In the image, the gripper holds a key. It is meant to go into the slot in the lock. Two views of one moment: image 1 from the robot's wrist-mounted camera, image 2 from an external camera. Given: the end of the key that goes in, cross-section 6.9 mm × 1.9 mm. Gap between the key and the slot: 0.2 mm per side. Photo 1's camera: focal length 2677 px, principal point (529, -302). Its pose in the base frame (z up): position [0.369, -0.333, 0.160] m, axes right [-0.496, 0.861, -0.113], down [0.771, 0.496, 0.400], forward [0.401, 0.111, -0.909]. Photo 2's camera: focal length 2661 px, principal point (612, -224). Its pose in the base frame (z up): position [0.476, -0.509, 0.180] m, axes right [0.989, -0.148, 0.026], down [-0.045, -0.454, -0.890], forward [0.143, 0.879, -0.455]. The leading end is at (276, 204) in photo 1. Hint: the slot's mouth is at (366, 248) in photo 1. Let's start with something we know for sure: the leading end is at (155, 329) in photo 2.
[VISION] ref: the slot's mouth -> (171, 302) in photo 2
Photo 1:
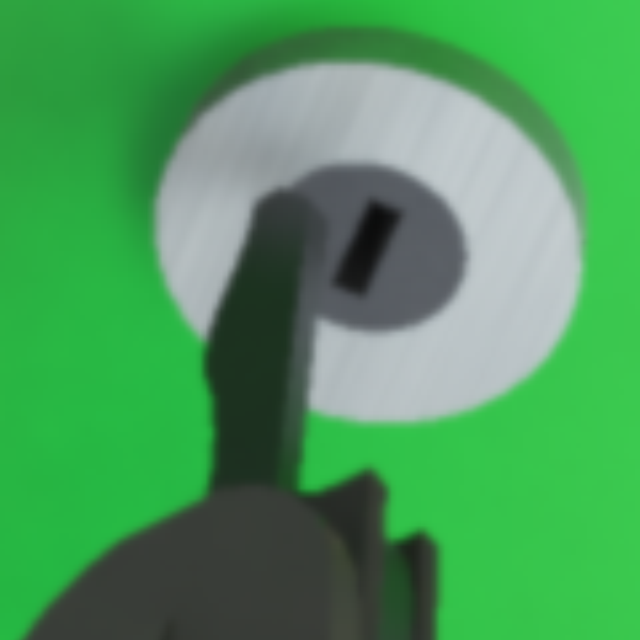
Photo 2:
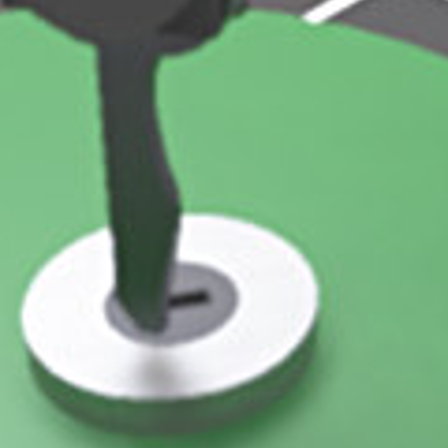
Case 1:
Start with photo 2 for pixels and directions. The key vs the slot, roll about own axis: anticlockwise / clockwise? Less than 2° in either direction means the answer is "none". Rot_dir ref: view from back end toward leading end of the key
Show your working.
Across its leading end, its midline runs from (145, 327) to (165, 331)
Matched to the slot, that would run from (143, 330) to (166, 327)
So it's rolled about 36° clockwise
=> clockwise

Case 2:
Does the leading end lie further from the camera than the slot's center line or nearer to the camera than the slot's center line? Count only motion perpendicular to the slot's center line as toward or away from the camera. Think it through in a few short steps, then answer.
Photo 2: leading end at (155, 329), slot at (171, 302)
Photo 1: leading end at (276, 204), slot at (366, 248)
Let g be the gap along the axis, d the offset away from photo 2's camera, and s the offset to the right in photo 2
s ≈ -1.6 mm
In photo 2 it looks -2.2 mm out along the axis: 0.79 g + 0.62 d = -2.2
In photo 1 it looks -6.1 mm across the axis (right is positive): 0.97 d - 0.22 s = -6.1
Solving: g = 2.4 mm, d = -6.7 mm
=> nearer

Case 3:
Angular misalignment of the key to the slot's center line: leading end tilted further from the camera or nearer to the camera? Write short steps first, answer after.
Leading end at (155, 329)
20 mm back along its center line: (140, 133)
If it were straight, that would be at (143, 147)
The difference has a component of 16.1 px further from the camera
At about 6.49 px/mm, that's 16.1 / 6.49 = 2.5 mm
Its back end leans asin(2.5 / 20) = 7° that way, so its leading end points nearer to the camera
=> nearer
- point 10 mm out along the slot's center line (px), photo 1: (338, 346)
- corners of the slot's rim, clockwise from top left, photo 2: (130, 301), (208, 288), (212, 304), (133, 316)
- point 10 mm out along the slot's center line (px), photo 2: (165, 215)
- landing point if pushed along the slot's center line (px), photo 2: (156, 349)
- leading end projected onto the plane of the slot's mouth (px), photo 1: (284, 182)
